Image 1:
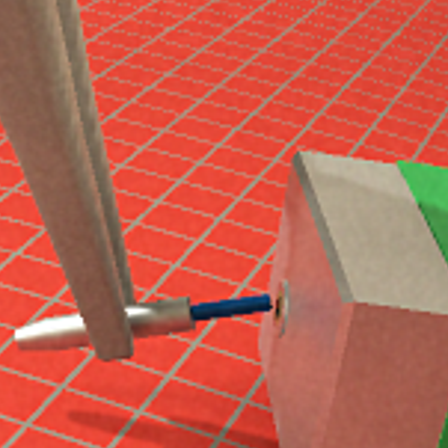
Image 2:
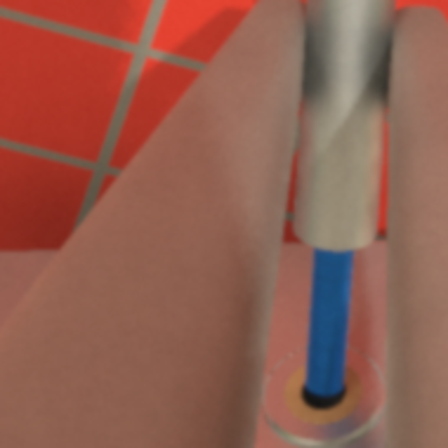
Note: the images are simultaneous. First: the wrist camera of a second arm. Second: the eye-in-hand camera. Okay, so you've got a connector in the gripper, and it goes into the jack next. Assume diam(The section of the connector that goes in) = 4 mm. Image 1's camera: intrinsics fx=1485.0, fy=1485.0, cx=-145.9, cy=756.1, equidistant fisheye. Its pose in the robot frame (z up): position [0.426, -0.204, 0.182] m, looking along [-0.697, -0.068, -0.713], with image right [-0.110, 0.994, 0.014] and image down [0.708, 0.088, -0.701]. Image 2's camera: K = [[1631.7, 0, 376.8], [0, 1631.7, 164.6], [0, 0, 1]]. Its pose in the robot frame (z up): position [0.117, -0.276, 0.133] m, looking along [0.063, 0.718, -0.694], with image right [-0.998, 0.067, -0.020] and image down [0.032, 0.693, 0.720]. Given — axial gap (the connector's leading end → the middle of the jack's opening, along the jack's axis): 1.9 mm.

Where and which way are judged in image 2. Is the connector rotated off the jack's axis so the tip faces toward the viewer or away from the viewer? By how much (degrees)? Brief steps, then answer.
Tip at (324,388)
30 mm back along its center line: (343,116)
If it were straight, that would be at (292,183)
The difference has a component of 75.8 px away from the viewer
At about 7.89 px/mm, that's 75.8 / 7.89 = 9.6 mm
Its rear end leans asin(9.6 / 30) = 19° that way, so its tip points toward the viewer
=> 19° toward

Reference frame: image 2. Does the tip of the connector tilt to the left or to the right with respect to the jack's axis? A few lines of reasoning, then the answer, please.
Tip at (324,388)
30 mm back along its center line: (343,116)
If it were straight, that would be at (292,183)
The difference has a component of 61.8 px to the right
At about 11.15 px/mm, that's 61.8 / 11.15 = 5.5 mm
Its rear end leans asin(5.5 / 30) = 11° that way, so its tip points to the left
=> Left

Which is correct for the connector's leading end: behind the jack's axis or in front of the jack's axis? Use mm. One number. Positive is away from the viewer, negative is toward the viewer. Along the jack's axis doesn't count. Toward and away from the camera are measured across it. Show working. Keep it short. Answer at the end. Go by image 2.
Image 2: tip at (324,388), jack at (323,391)
Image 1: tip at (271,302), jack at (278,307)
Let g be the gap along the axis, d the offset away from image 2's camera, and s the offset to the right in image 2
s ≈ 0.1 mm
In image 2 it looks 0.3 mm out along the axis: 0.6 g + 0.8 d = 0.3
In image 1 it looks 1.8 mm out along the axis: 0.98 g + 0.06 d + 0.18 s = 1.8
Solving: g = 1.9 mm, d = -1.0 mm
=> -1.0

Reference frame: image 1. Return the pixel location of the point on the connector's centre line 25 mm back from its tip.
(160,317)

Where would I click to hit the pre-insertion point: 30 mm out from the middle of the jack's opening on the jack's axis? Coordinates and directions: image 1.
(144,292)

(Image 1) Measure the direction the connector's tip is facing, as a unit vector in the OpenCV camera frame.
[0.91, -0.07, -0.40]

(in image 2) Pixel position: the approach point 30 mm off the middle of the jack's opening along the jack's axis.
(292,190)

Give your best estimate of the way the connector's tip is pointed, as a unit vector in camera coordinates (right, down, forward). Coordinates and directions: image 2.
[-0.07, 0.90, 0.43]

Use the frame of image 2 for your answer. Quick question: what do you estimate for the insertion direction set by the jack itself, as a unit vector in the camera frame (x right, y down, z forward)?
[0.07, 0.69, 0.72]

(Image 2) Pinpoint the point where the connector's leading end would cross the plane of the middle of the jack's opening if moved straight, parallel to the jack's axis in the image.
(325,399)

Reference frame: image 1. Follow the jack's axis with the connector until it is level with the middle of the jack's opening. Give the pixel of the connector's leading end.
(279,303)

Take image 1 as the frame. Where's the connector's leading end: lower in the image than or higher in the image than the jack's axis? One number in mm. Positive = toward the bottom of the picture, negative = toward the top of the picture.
-1.0
